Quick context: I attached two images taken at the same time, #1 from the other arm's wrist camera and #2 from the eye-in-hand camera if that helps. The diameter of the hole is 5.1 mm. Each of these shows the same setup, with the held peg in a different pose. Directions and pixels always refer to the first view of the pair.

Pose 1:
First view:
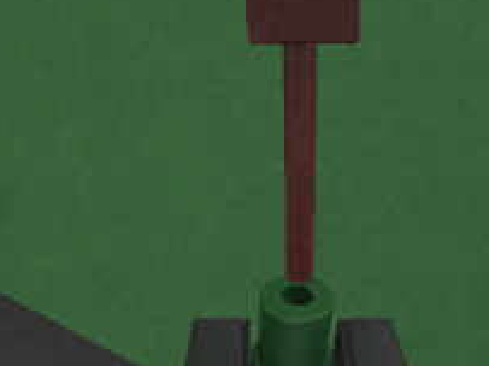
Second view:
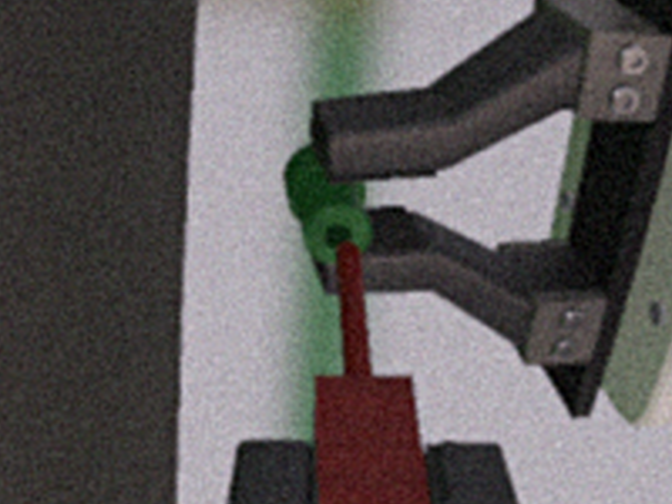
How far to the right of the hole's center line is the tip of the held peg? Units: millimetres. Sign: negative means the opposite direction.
0.1
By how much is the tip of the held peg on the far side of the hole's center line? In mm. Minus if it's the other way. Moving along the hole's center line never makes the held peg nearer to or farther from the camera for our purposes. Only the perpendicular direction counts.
-1.1
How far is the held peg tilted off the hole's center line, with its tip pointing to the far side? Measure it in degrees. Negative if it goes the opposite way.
-4.9

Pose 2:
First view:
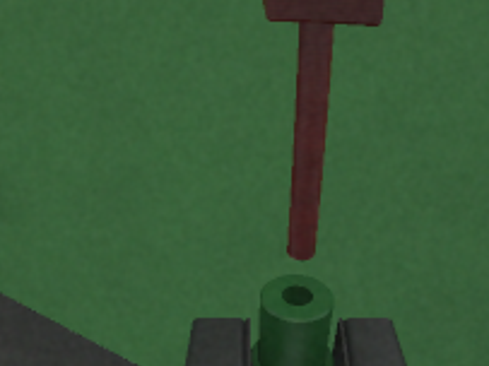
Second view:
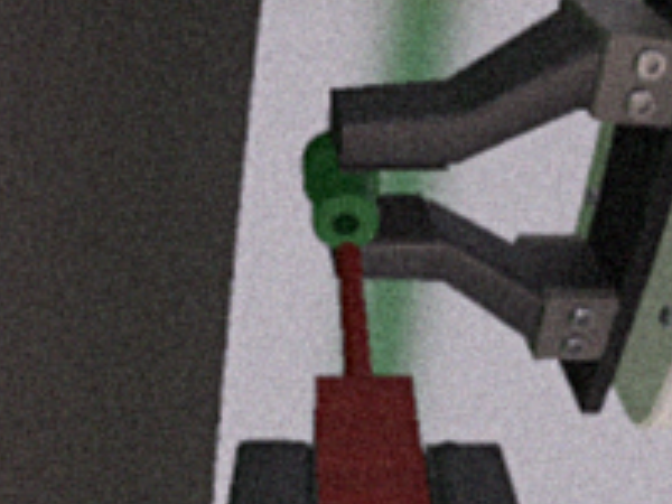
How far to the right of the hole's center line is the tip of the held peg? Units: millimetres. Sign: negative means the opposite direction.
0.0
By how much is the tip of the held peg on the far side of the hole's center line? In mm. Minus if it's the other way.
0.0
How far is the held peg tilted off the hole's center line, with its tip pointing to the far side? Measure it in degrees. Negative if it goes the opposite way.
0.0

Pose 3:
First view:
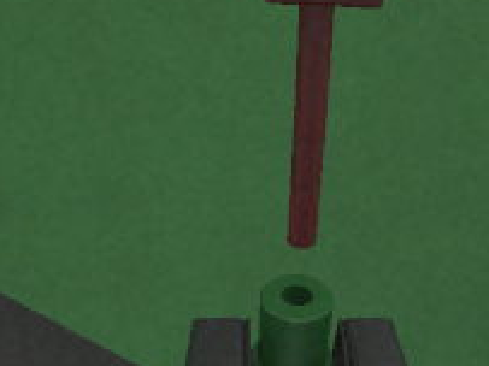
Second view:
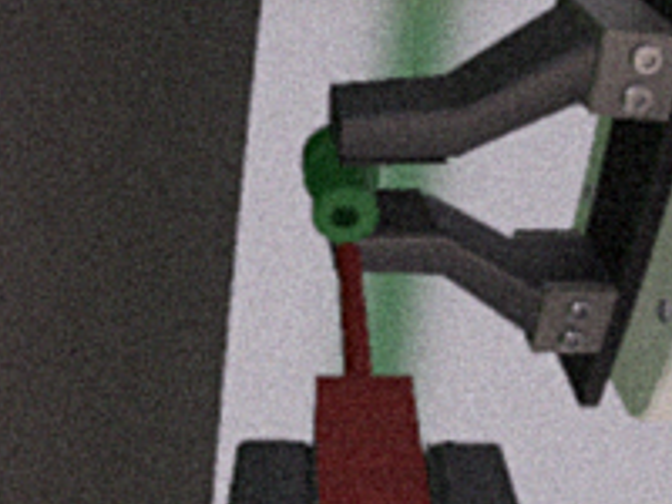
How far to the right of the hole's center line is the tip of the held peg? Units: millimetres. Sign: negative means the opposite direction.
-0.1
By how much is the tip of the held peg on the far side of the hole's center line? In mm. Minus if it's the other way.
0.0
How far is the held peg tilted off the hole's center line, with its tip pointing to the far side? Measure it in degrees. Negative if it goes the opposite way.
0.0

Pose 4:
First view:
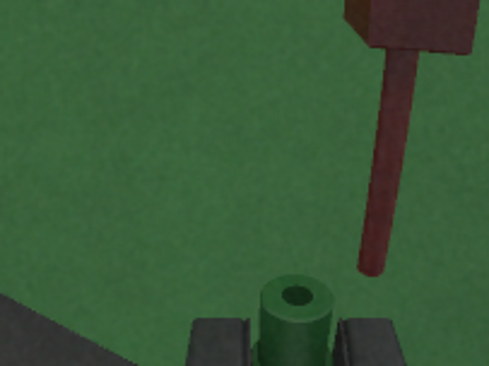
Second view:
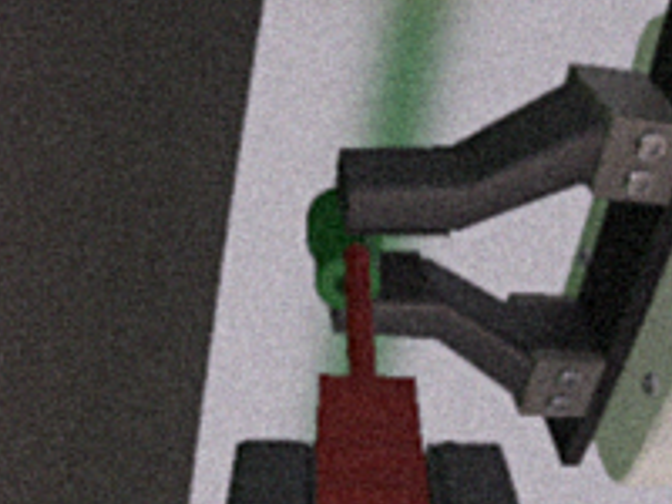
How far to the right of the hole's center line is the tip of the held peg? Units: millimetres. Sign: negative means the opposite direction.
11.0
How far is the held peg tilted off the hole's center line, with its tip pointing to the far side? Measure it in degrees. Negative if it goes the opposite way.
-0.8

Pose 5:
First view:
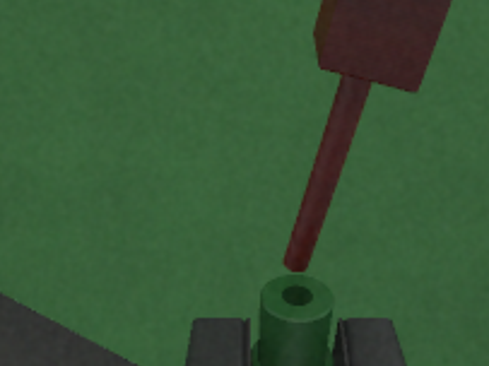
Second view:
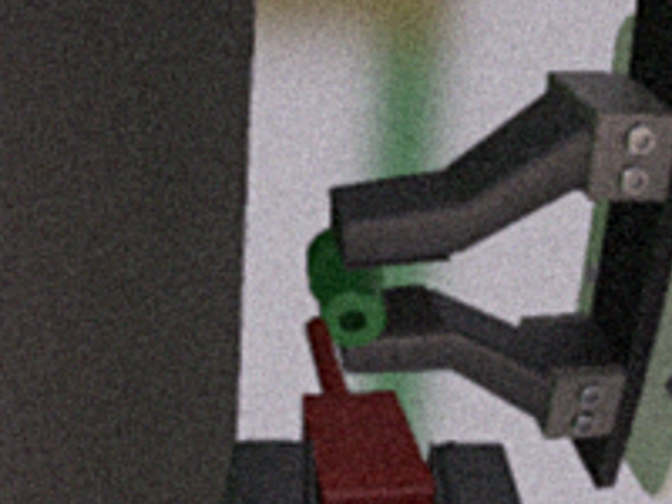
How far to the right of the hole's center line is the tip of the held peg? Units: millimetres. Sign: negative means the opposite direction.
-0.8
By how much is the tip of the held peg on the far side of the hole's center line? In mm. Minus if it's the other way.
6.8
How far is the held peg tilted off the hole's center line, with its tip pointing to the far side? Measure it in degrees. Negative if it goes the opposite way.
2.7
